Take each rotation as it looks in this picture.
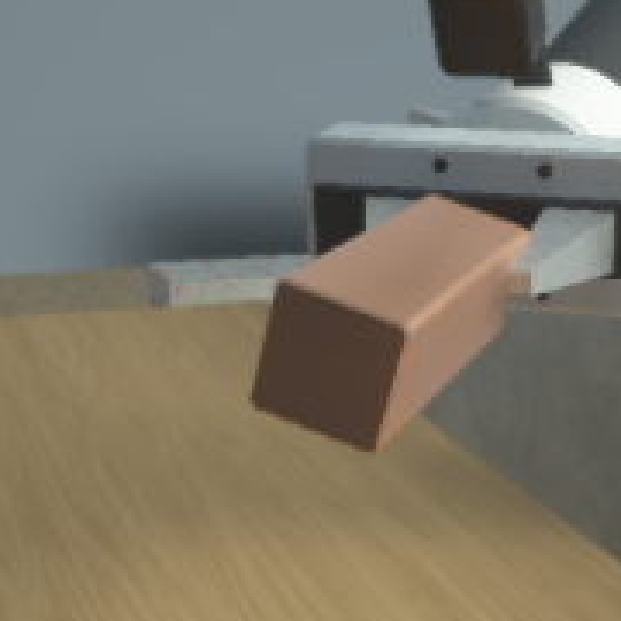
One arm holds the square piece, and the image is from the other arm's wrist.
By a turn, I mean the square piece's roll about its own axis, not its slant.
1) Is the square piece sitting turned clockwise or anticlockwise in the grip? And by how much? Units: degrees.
15.6° clockwise
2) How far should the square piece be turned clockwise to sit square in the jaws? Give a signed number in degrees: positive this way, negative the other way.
-15.6
